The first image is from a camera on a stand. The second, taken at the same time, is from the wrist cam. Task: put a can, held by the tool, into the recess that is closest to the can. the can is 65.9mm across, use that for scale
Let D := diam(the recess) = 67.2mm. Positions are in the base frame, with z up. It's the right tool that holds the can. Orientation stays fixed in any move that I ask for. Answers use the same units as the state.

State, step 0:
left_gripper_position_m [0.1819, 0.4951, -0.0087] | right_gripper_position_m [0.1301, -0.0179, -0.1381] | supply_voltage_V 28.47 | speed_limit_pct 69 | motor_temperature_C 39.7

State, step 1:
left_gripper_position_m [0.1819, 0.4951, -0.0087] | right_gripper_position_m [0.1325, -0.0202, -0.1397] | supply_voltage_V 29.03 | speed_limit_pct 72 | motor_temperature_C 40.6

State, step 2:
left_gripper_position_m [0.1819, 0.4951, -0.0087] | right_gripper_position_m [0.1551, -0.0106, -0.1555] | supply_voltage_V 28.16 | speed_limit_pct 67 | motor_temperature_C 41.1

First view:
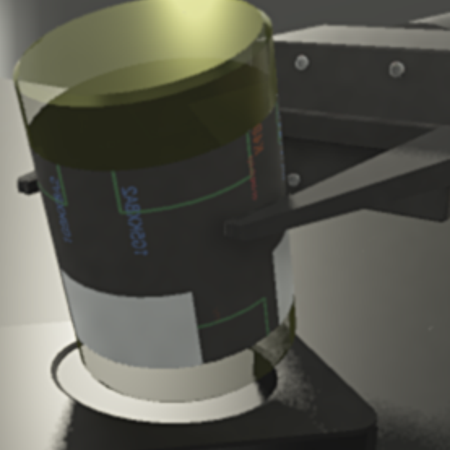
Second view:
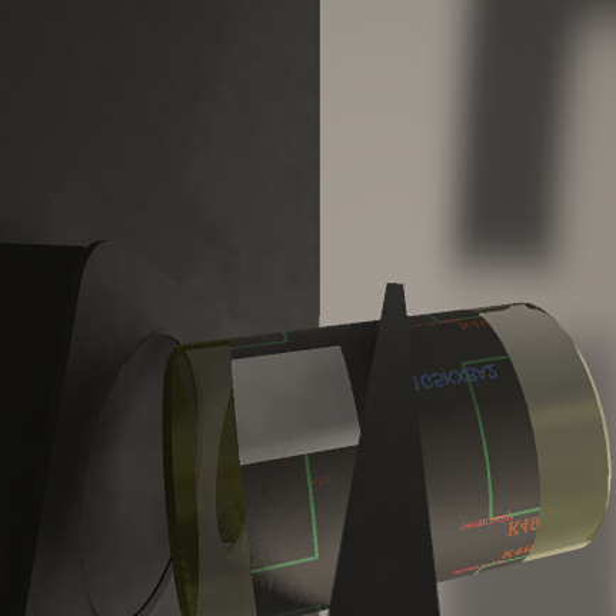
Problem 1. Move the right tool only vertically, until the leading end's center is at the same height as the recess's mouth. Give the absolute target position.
[0.1551, -0.0106, -0.1648]
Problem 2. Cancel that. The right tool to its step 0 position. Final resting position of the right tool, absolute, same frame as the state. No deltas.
[0.1301, -0.0179, -0.1381]
